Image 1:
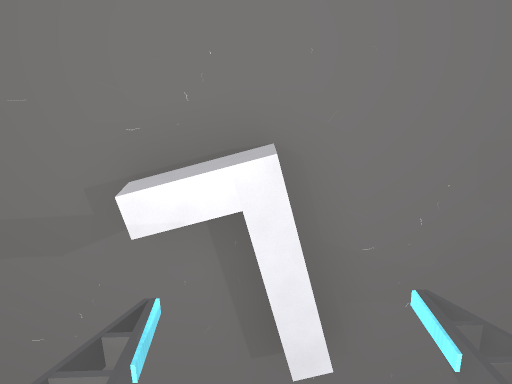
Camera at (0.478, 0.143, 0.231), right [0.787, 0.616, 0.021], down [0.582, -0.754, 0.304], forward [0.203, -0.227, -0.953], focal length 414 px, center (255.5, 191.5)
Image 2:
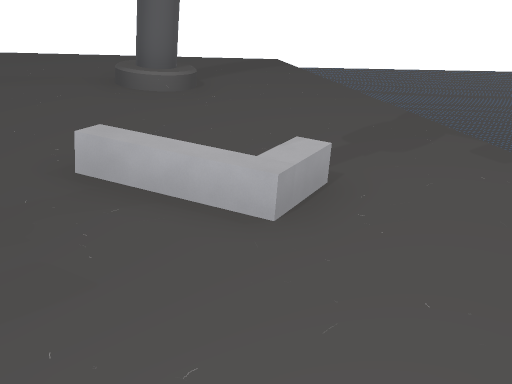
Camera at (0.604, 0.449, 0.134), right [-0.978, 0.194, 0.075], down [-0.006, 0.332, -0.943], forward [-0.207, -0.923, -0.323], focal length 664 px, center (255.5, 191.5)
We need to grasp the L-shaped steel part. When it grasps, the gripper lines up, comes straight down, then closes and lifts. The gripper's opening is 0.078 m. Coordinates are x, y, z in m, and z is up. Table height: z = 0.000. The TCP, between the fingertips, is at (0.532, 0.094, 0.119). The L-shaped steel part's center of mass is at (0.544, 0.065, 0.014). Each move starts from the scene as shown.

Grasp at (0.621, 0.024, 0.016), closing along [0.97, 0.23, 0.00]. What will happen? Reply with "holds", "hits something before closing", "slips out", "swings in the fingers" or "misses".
slips out

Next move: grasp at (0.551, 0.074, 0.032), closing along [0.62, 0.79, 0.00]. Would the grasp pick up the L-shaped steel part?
No

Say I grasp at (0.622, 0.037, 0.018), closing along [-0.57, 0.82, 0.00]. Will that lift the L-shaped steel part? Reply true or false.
false

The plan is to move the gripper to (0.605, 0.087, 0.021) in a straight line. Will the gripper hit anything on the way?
Yes.

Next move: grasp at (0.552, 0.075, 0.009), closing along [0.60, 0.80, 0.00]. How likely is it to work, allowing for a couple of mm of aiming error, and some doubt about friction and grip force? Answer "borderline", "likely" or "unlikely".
likely

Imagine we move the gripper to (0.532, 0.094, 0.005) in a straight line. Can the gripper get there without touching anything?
No

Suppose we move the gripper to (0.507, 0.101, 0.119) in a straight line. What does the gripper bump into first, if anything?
Nothing
